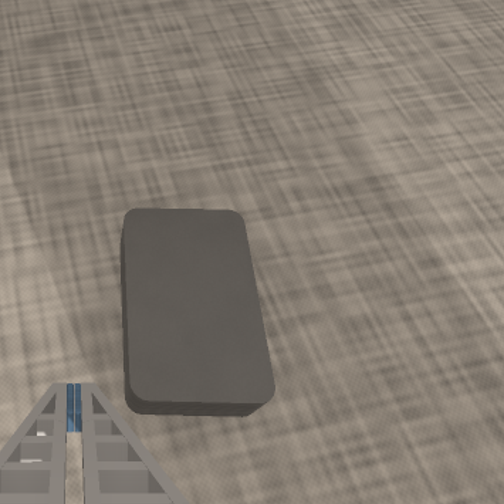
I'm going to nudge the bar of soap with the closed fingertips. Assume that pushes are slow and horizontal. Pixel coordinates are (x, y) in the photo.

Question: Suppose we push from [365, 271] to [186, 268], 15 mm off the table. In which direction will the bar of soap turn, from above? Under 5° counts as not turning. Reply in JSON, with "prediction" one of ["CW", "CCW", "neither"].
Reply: {"prediction": "CCW"}
